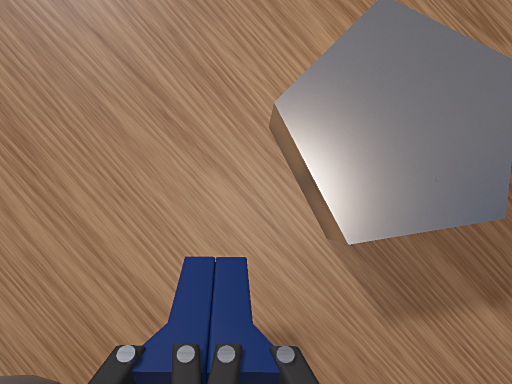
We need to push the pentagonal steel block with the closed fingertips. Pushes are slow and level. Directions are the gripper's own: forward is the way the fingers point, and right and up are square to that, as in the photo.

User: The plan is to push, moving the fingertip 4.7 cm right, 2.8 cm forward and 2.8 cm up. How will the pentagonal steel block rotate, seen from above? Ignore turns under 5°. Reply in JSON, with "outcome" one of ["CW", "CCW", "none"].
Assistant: {"outcome": "none"}
